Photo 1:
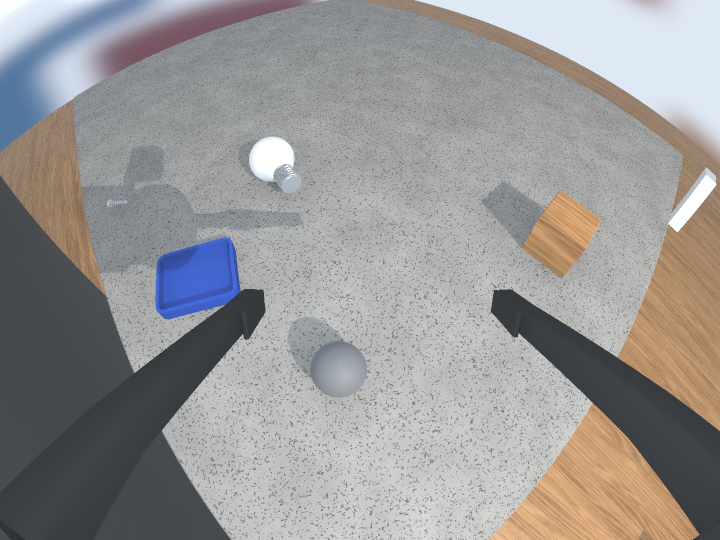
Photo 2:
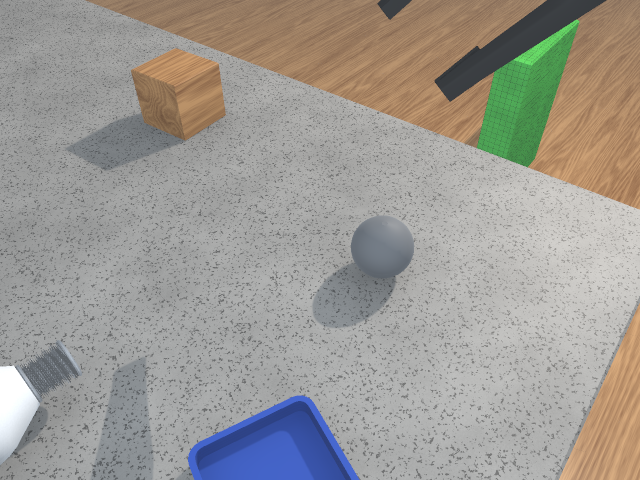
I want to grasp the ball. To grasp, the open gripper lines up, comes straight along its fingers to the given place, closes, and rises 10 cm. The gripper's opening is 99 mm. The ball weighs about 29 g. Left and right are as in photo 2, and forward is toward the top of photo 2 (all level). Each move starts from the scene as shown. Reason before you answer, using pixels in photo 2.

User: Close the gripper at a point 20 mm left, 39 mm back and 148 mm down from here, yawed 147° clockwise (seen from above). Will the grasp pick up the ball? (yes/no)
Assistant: Open fingertips: (317, 235) and (419, 308)
Their height above the table: 12 mm
Way in: clear.
The fingers overlap it by 11 mm from their tips.
They meet a corner or a slope.
That's too steep for friction to hold.
Answer: no

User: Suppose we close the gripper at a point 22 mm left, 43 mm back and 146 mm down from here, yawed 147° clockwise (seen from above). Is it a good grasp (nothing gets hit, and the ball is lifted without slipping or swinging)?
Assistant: Open fingertips: (314, 238) and (417, 312)
Their height above the table: 13 mm
Way in: clear.
The fingers overlap it by 5 mm from their tips.
They only catch its edge, so the first finger pushes it aside.
Answer: No.

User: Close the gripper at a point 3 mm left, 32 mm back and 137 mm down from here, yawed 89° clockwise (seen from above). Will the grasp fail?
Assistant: Open fingertips: (320, 263) and (453, 242)
Their height above the table: 23 mm
Way in: clear.
The fingers overlap it by 18 mm from their tips.
Width at the pads: 43 mm
Once gripped, the pads press on it about 20° from head-on.
Weight: about 29 g
Center of mass: (382, 246)
The pads can hold that.
Answer: No

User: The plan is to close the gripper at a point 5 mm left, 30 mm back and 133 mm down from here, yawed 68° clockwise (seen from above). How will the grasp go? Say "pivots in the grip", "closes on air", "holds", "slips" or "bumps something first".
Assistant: Open fingertips: (328, 274) and (438, 221)
Their height above the table: 26 mm
Way in: clear.
The fingers overlap it by 17 mm from their tips.
Width at the pads: 42 mm
Once gripped, the pads press on it about 20° from head-on.
Weight: about 29 g
Center of mass: (382, 246)
The pads can hold that.
Answer: holds

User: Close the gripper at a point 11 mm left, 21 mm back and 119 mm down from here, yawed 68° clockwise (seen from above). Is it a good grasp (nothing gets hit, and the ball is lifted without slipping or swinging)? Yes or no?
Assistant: Open fingertips: (319, 250) and (431, 198)
Their height above the table: 40 mm
Way in: clear.
The fingers overlap it by 12 mm from their tips.
They meet a corner or a slope.
That's too steep for friction to hold.
Answer: No

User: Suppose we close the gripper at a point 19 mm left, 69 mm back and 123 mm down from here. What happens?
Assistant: Open fingertips: (354, 227) and (394, 340)
Their height above the table: 36 mm
Way in: a finger hits the ball at (374, 218).
Answer: A finger hits the ball on the way in.

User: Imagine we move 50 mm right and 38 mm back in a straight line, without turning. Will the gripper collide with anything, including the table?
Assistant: Path of the gripper's tip: (409, 46) to (512, 76)
Height above the table: 160 mm to 160 mm
Nothing is in the way.
Answer: No

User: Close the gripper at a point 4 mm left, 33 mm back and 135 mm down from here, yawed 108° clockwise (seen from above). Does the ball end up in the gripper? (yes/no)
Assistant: Open fingertips: (319, 245) and (459, 256)
Their height above the table: 25 mm
Way in: clear.
The fingers overlap it by 17 mm from their tips.
Width at the pads: 43 mm
Once gripped, the pads press on it about 20° from head-on.
Weight: about 29 g
Center of mass: (382, 246)
The pads can hold that.
Answer: yes
